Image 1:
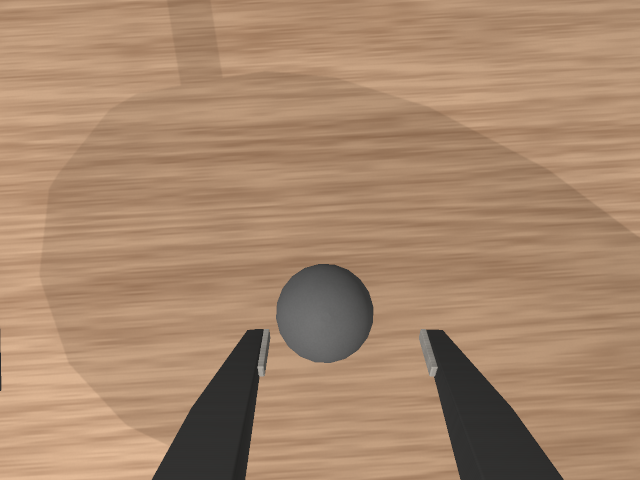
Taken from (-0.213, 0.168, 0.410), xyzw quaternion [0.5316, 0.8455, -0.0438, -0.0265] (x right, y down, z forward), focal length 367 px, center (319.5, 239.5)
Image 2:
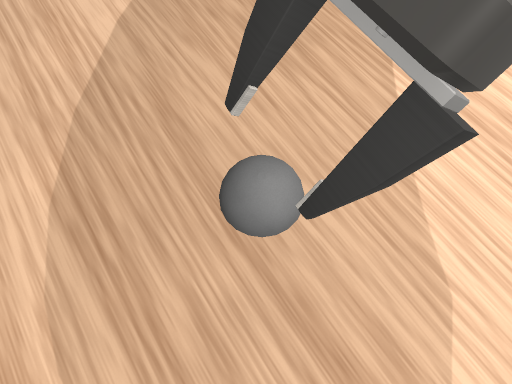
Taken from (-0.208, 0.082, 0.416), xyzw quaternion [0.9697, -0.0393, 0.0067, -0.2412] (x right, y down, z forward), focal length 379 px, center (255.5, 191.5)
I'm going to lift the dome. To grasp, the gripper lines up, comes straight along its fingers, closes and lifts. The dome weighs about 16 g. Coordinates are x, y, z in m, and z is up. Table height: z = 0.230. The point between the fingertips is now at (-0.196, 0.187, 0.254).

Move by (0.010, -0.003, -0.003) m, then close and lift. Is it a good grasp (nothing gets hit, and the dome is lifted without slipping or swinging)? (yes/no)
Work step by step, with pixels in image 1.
Open fingertips: (253, 352) and (401, 352)
Their height above the table: 0.022 m
Way in: clear.
Between the pads: nothing. They close 0.003 m short of it.
Answer: no
